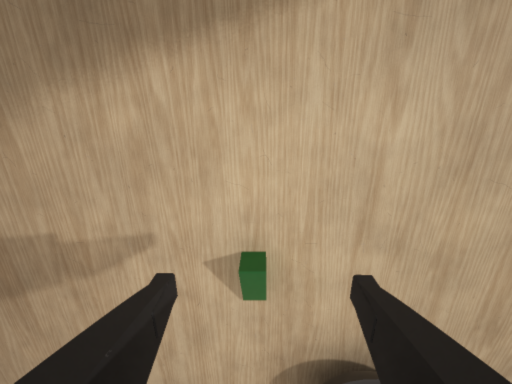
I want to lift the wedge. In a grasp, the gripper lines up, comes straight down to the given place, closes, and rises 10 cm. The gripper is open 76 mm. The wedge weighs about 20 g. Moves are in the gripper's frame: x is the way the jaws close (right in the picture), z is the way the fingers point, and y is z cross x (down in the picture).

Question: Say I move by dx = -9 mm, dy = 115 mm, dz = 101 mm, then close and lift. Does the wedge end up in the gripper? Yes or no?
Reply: No

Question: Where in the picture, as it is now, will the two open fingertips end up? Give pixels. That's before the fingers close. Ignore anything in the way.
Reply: [215, 308] and [291, 309]
